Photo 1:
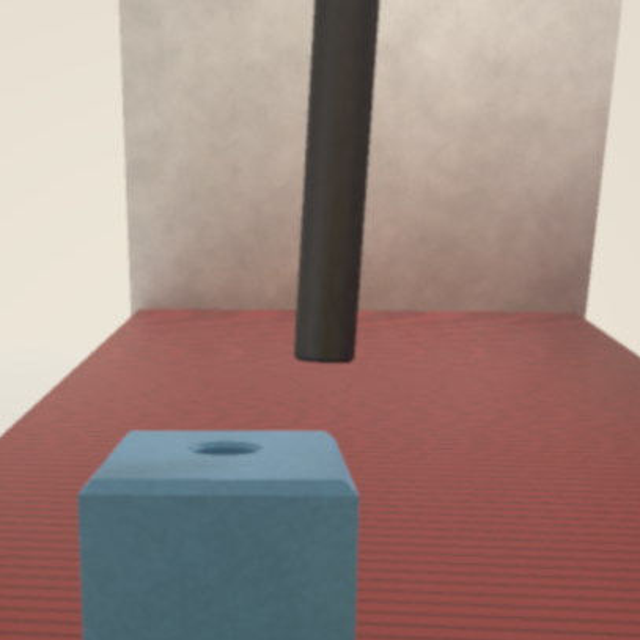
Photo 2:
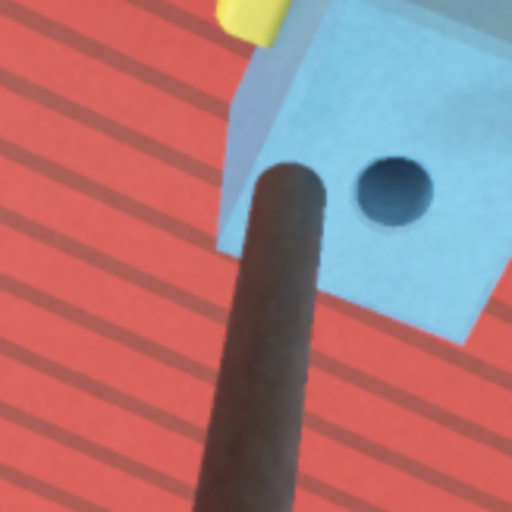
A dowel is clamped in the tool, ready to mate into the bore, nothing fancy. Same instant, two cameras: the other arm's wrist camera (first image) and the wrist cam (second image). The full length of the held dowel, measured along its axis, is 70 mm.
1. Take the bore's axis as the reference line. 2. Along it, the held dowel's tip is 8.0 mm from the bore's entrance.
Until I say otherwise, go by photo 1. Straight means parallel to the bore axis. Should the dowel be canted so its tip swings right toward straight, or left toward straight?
Right
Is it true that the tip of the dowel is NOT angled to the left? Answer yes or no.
no
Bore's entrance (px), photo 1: (224, 448)
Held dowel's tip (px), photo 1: (323, 361)
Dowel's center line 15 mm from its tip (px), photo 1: (335, 187)
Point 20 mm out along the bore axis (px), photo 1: (223, 223)
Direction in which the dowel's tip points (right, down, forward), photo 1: [-0.04, 0.98, 0.19]
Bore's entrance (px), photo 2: (395, 194)
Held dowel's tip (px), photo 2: (290, 193)
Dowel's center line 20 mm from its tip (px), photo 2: (270, 321)
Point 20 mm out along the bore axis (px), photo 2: (406, 316)
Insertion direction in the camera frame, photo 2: [0.07, -0.44, 0.89]
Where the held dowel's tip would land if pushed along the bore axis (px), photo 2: (291, 150)
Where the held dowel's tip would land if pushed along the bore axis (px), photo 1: (322, 448)
